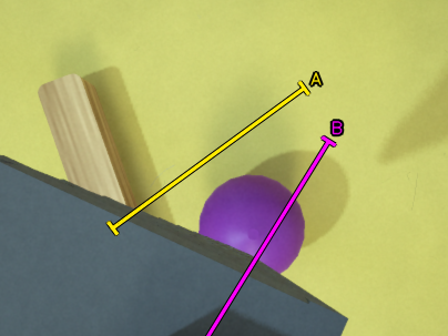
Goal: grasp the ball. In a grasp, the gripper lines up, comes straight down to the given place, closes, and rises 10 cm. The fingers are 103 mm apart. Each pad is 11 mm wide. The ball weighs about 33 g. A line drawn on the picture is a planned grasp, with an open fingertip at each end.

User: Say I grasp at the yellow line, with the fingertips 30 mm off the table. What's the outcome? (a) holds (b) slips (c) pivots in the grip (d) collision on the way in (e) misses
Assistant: e
